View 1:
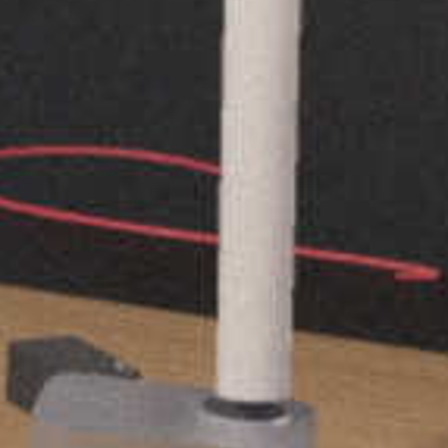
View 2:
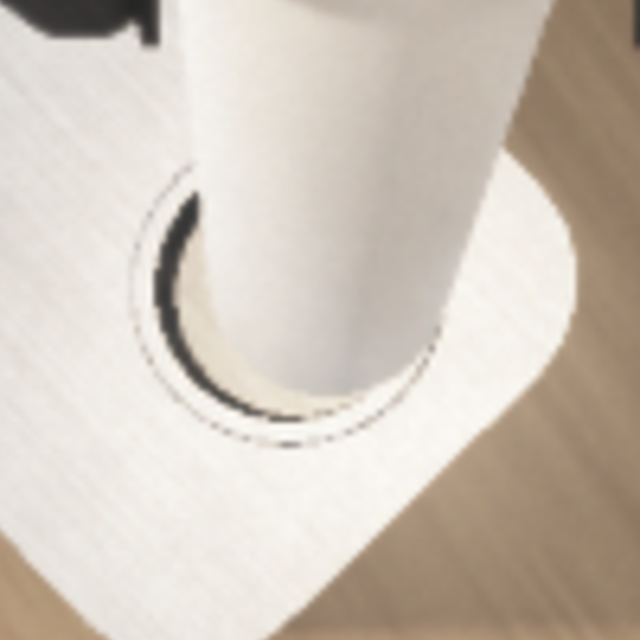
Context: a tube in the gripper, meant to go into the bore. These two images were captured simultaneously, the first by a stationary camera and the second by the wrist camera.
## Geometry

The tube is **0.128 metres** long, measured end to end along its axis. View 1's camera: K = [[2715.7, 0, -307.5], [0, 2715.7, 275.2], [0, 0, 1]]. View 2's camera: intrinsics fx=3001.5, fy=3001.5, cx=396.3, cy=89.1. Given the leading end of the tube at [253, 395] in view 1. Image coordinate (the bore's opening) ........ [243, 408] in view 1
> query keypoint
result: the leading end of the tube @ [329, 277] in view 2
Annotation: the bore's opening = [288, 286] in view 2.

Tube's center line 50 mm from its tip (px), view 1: [257, 193]
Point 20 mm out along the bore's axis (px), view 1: [251, 331]
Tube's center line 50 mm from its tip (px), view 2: [347, 121]
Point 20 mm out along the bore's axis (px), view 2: [277, 280]
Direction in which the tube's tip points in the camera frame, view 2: [-0.04, 0.24, 0.97]
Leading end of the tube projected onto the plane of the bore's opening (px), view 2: [330, 278]
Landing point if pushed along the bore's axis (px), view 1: [251, 406]
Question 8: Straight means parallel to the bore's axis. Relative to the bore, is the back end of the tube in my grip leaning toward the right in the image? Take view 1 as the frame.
No
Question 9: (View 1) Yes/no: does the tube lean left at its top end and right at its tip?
yes
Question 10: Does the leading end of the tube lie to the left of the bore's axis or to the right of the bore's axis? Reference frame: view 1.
Right
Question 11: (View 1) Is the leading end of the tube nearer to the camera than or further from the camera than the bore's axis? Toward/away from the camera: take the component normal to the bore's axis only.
Further
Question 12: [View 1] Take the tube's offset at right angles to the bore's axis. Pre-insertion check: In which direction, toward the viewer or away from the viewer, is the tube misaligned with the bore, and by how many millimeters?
Away from the viewer, 2.6 mm
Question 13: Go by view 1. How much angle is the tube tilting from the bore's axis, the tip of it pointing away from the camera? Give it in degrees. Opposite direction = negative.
-8
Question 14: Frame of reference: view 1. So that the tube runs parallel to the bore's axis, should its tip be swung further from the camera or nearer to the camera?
Further
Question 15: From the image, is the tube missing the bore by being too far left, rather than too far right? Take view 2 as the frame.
No
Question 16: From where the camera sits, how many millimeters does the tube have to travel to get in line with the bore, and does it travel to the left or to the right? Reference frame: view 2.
3.2 mm, to the left
